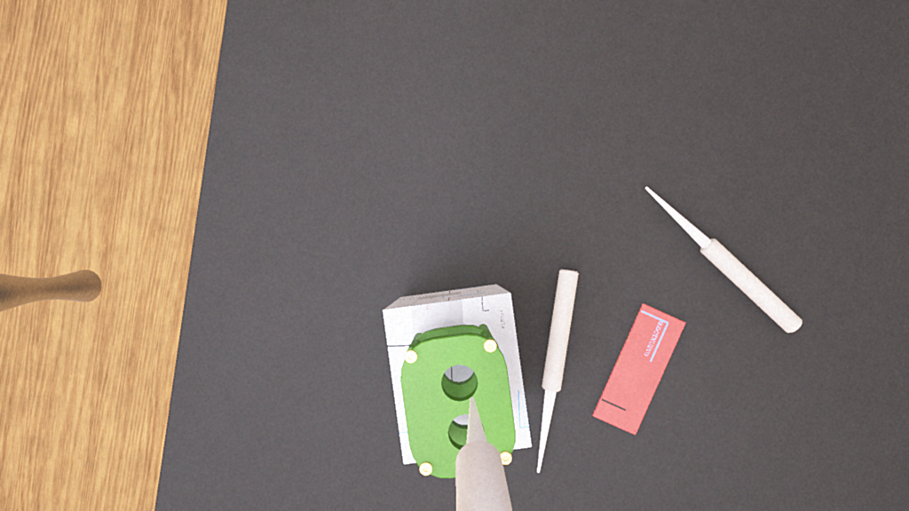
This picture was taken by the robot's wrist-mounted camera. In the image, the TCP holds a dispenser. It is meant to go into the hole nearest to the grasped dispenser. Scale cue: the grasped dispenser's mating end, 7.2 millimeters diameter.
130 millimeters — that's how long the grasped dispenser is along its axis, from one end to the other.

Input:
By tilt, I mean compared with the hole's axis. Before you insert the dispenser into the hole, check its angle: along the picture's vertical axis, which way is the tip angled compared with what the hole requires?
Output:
Up
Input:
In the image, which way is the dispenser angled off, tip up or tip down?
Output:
Tip up
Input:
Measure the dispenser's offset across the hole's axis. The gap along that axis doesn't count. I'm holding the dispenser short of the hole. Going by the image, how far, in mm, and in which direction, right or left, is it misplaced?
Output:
4 mm, right
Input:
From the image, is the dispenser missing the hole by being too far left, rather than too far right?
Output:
No
